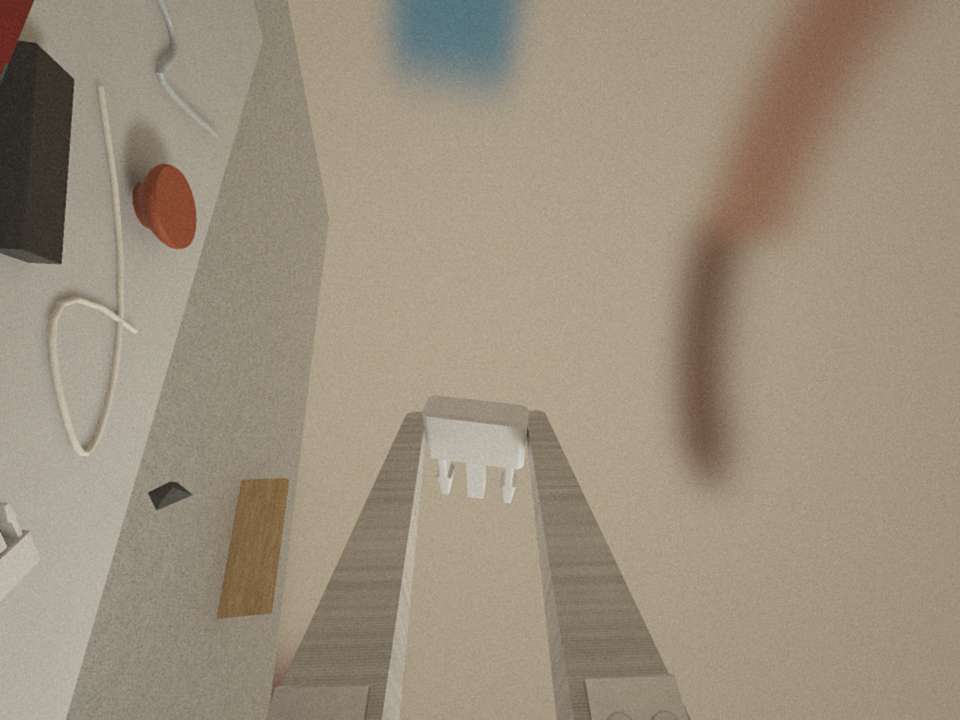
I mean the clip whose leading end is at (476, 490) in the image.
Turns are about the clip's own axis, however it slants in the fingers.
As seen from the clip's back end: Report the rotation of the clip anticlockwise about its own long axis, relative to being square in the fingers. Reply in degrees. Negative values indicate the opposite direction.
-10
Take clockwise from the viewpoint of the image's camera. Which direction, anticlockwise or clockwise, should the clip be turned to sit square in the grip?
anticlockwise
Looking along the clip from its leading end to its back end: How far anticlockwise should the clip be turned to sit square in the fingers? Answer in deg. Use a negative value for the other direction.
-10
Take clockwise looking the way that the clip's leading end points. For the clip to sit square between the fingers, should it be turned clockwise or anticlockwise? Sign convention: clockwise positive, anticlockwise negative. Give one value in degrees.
-10
